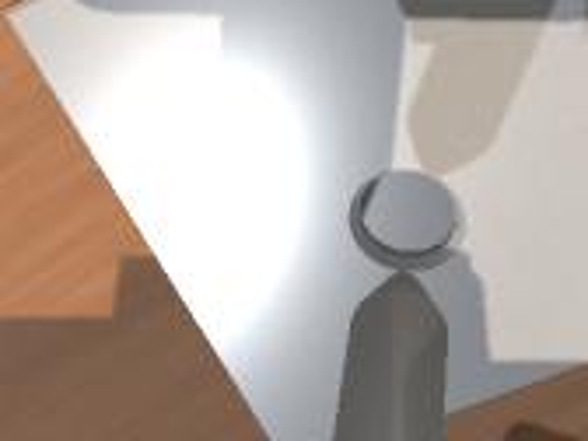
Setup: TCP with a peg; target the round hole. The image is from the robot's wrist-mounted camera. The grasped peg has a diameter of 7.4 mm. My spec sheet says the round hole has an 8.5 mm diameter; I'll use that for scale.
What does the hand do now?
It's lined up and straight, so push it straight in.
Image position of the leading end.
(403, 286)
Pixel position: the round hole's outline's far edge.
(402, 263)
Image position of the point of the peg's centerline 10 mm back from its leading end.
(392, 393)
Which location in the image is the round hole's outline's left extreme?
(357, 214)
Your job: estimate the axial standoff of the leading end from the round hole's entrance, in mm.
7.3
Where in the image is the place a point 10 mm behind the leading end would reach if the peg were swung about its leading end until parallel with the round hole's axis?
(392, 393)
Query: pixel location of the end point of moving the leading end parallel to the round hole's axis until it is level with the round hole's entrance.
(409, 221)
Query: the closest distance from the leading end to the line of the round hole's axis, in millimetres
0.3
